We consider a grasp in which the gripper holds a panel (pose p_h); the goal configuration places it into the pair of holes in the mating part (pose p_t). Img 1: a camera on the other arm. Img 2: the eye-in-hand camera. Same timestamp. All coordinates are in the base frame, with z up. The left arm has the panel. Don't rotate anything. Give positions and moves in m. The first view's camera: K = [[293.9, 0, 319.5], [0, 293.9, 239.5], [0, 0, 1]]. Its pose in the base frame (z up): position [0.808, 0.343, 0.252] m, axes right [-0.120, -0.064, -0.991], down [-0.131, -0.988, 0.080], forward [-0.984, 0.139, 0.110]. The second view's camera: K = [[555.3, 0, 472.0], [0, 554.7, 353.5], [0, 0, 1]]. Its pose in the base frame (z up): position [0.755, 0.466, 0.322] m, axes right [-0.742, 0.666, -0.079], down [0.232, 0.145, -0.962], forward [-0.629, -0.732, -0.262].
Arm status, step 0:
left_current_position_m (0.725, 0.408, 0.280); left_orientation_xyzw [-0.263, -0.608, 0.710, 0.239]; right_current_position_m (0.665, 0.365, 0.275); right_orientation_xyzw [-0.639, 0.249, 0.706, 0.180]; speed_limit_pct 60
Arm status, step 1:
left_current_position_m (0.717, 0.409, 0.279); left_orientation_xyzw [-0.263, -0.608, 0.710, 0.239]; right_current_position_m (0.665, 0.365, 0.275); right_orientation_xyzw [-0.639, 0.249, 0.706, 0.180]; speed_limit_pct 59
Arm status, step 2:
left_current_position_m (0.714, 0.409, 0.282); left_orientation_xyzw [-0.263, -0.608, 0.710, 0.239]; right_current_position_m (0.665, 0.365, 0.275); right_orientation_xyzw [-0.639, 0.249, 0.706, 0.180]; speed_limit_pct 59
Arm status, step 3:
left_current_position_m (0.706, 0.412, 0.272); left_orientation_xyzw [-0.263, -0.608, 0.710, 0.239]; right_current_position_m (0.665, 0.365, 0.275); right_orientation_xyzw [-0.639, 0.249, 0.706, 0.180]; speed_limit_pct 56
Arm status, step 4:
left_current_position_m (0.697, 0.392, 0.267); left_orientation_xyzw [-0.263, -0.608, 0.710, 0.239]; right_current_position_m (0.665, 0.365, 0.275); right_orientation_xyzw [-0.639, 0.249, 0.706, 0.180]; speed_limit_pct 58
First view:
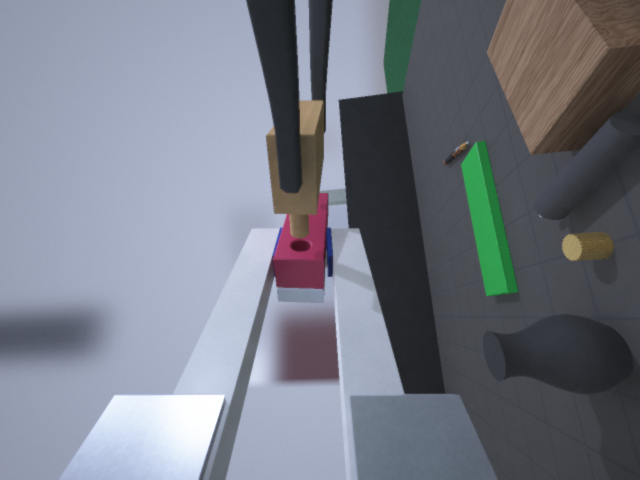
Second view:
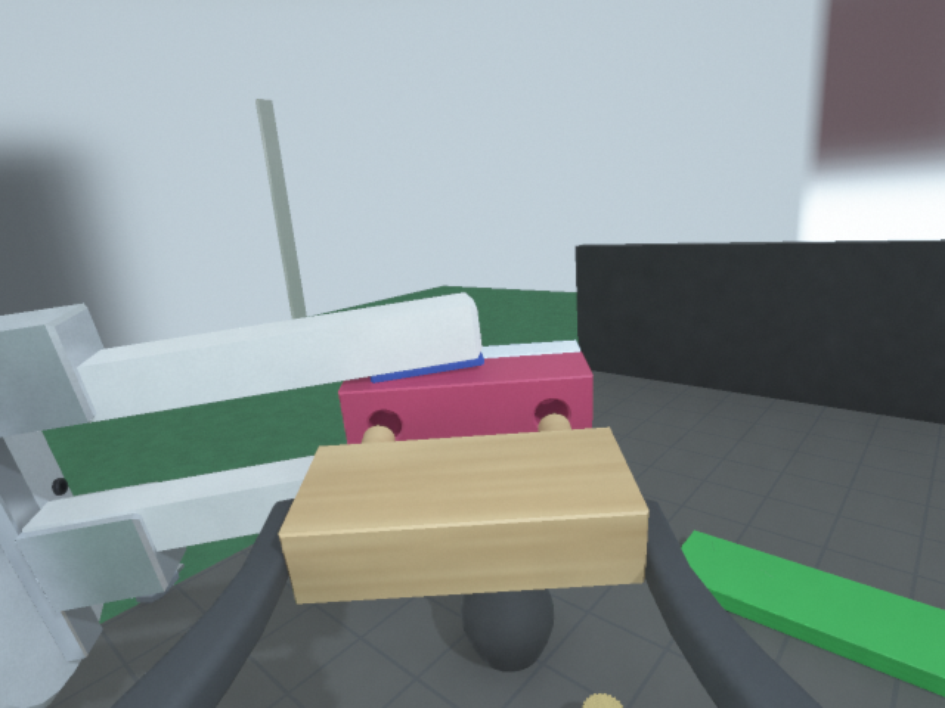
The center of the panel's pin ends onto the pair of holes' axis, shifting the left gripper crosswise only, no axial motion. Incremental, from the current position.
(0.000, 0.000, 0.000)
